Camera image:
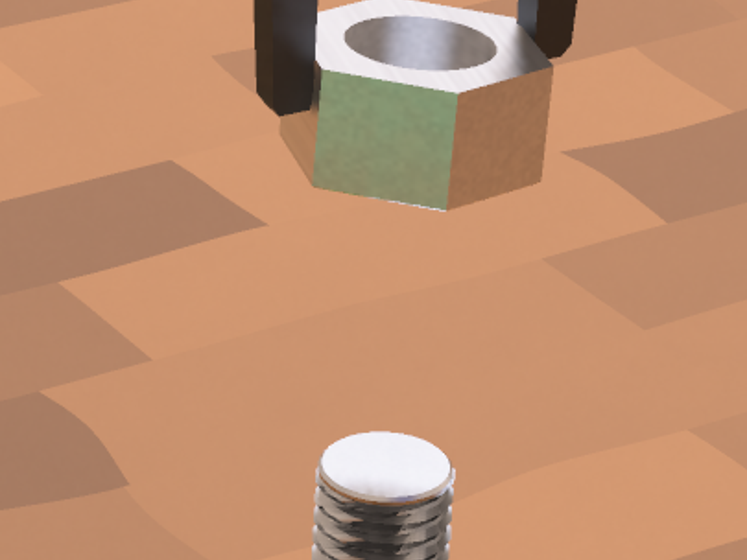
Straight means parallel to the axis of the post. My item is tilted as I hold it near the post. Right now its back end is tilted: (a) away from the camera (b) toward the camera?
a

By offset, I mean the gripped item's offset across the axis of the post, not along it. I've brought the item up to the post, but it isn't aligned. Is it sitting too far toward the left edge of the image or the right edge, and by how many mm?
The right edge, 1 mm

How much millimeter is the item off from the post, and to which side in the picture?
1 mm to the right

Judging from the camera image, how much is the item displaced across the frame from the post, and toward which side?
1 mm toward the right

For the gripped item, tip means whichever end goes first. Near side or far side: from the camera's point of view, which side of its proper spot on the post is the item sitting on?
Near side

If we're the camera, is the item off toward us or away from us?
toward us

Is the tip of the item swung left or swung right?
It's swung left.
